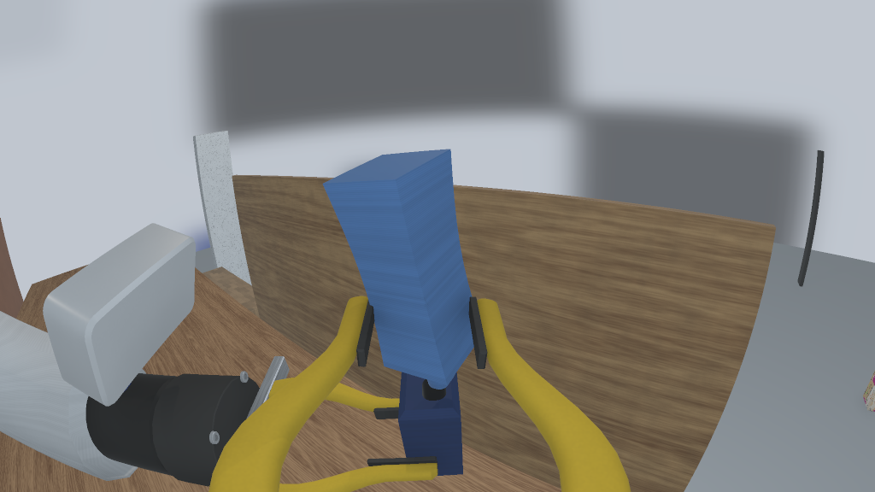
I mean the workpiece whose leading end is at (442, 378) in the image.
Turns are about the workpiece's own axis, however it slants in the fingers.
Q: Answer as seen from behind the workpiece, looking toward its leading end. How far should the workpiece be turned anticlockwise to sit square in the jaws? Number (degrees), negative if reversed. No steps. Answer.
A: 32
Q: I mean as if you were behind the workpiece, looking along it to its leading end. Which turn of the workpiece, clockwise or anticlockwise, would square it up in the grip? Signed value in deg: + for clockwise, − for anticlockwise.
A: -32
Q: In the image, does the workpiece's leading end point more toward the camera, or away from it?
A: away
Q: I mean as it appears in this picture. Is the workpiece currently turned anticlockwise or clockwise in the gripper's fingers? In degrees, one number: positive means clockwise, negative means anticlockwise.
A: 32
